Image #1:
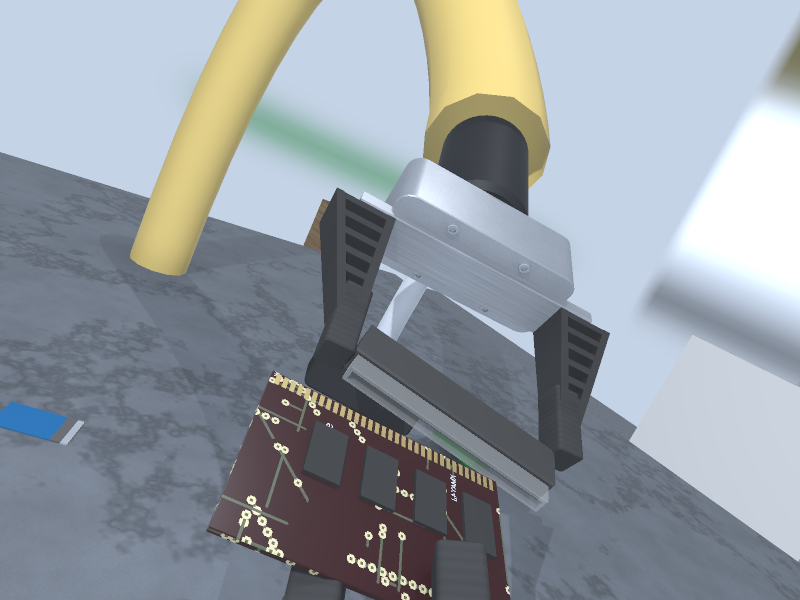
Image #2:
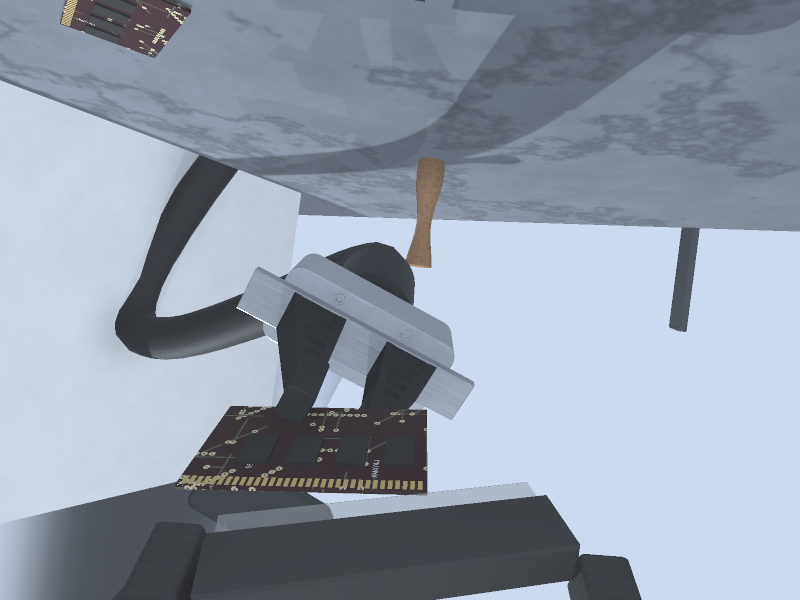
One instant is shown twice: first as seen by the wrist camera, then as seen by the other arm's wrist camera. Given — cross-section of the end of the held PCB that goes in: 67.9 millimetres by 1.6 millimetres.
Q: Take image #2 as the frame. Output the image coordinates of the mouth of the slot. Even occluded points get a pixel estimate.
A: (380, 507)
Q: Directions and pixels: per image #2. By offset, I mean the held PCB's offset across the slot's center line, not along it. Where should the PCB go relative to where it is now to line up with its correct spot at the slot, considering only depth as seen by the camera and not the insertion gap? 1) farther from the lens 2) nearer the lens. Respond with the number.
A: 2
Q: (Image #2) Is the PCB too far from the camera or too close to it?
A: Too far from the camera, by 6.1 mm.
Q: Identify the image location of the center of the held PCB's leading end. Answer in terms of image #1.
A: (389, 430)
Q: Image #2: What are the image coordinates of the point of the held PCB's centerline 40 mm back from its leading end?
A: (326, 414)
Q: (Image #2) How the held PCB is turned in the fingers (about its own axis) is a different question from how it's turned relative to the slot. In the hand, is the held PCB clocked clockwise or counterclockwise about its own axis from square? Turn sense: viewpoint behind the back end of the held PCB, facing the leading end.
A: Clockwise
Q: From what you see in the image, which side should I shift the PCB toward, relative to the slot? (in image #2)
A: The right
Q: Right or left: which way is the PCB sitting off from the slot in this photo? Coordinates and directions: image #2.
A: left
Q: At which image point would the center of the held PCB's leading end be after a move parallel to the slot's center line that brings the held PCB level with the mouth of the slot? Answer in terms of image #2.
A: (300, 542)
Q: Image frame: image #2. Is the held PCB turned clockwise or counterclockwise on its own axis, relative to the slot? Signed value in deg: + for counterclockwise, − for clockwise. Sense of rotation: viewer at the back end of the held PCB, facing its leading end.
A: -1
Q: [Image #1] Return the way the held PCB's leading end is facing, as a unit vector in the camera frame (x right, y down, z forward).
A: [0.05, -0.52, 0.85]
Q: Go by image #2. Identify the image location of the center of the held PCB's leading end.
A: (300, 490)
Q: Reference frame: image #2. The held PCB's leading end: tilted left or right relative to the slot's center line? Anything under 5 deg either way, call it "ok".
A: Left
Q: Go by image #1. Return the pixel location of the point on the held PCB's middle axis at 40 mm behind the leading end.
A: (374, 579)
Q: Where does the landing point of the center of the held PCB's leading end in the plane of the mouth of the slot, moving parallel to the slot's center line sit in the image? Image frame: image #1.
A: (406, 389)
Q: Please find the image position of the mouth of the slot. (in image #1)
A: (445, 440)
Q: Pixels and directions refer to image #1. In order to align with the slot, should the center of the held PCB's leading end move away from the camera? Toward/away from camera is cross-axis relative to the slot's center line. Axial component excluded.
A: Yes
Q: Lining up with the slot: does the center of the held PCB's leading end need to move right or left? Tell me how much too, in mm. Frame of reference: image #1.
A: Right, 15.4 mm
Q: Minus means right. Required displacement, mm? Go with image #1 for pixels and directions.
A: -15.4 mm
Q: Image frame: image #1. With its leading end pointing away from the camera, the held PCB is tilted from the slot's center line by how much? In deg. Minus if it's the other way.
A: -4
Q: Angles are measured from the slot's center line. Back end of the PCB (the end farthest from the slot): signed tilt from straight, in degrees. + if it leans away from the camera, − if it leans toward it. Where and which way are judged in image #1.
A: 4°
